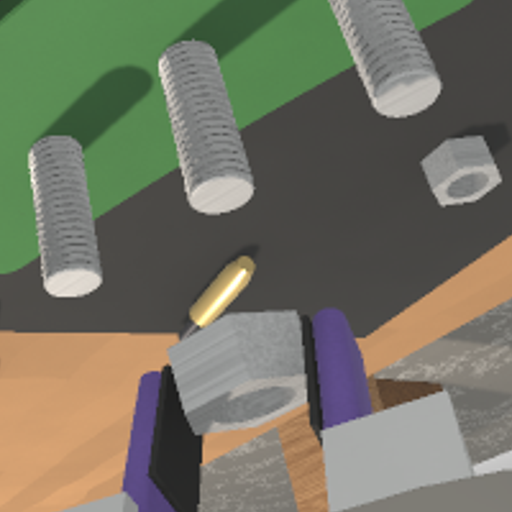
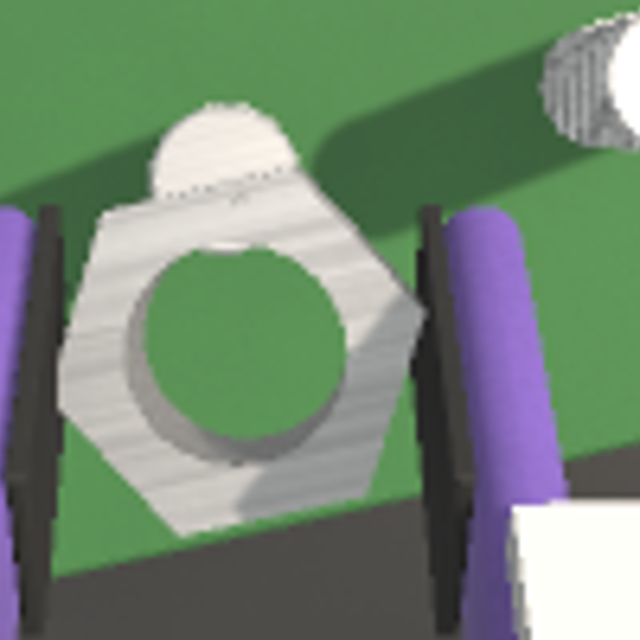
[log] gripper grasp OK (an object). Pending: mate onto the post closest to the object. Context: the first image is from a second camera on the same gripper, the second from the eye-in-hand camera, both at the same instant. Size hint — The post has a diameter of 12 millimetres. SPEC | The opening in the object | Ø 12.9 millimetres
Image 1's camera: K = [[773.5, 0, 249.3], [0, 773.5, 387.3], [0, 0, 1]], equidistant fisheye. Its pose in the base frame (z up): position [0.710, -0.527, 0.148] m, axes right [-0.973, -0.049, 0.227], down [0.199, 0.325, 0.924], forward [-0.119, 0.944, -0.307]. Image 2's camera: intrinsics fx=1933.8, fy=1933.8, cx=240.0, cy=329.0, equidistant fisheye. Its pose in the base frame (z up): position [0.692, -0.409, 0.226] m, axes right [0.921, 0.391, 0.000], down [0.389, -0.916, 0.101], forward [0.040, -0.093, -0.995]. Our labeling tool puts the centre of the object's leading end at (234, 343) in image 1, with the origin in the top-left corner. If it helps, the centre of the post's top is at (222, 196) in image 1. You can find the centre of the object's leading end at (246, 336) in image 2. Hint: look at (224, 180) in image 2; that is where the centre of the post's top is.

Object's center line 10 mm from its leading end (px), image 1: (253, 404)
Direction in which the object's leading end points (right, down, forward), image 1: [-0.29, -0.90, 0.32]
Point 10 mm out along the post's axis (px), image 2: (223, 183)
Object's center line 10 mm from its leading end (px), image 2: (235, 354)
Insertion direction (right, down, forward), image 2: [0.00, -0.10, 0.99]
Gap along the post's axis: 30.5 mm
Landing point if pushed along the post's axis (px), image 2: (245, 295)
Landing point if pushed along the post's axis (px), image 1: (193, 176)

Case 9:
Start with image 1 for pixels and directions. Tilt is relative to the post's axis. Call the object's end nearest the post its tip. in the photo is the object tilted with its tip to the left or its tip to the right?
left

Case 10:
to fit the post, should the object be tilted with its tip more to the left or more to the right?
right

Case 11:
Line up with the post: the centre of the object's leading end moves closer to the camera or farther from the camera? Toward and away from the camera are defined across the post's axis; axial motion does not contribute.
Farther

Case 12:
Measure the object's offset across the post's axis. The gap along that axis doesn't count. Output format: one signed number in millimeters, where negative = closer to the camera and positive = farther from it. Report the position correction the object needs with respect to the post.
8.2
